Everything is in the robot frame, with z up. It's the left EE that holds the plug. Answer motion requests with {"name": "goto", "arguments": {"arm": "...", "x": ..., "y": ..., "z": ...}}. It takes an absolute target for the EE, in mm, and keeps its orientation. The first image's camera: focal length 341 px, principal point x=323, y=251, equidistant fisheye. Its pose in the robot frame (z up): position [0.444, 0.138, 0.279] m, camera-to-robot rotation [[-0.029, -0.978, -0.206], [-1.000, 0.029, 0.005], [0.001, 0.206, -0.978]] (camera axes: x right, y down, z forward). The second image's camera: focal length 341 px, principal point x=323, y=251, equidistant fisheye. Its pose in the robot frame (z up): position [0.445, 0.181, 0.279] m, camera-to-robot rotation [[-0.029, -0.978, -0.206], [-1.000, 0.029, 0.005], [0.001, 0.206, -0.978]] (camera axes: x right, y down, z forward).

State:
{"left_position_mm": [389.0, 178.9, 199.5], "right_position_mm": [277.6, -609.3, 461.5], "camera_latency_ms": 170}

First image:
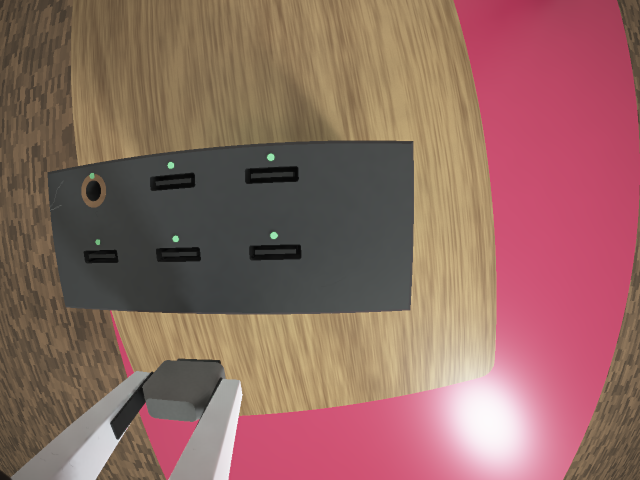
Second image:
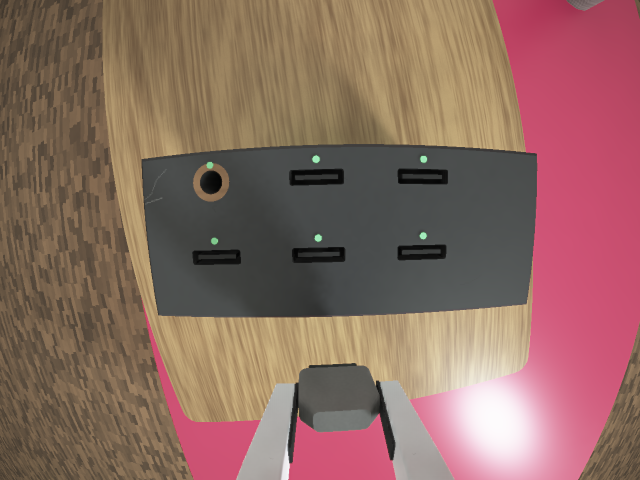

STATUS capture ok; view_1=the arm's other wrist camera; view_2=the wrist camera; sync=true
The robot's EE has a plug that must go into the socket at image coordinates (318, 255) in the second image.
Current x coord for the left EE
389.0 mm
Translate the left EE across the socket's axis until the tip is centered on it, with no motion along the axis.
{"name": "goto", "arguments": {"arm": "left", "x": 425.4, "y": 182.1, "z": 199.5}}
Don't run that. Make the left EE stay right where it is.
{"name": "goto", "arguments": {"arm": "left", "x": 389.0, "y": 178.9, "z": 199.5}}
